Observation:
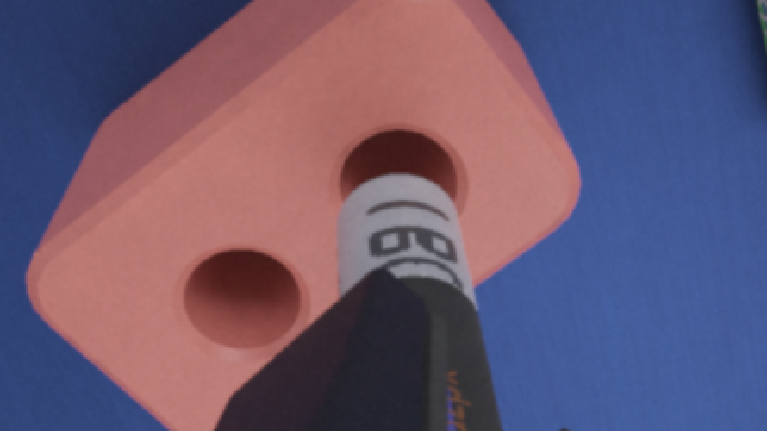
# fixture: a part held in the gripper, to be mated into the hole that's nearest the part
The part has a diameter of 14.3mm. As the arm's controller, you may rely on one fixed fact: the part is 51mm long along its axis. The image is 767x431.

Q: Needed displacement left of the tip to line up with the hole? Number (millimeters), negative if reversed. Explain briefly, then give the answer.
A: Tip at (397, 226), hole at (399, 189)
Gap along the axis ≈ 10.0 mm
Pushed straight in, it lands at (393, 191)
Its miss has a component of 5.8 px left
Scale that way ≈ 8.08 px/mm
Offset = 5.8 / 8.08 = 0.7 mm
So: -0.7

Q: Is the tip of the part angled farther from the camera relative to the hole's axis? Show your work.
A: If it were straight, the part would be seen about 26° from end-on
It's seen about 32° from end-on
Its back end leans 32 - 26 = 6° farther from the camera, so its tip points closer to the camera
So: No

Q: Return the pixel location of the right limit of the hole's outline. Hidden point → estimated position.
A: (458, 182)

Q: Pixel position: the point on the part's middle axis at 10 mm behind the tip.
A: (403, 274)

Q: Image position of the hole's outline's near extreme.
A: (392, 133)

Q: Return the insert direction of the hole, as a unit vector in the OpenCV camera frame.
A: [-0.13, -0.45, 0.88]

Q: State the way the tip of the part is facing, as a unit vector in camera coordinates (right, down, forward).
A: [-0.15, -0.55, 0.82]

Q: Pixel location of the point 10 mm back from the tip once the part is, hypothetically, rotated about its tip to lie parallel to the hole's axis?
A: (401, 266)
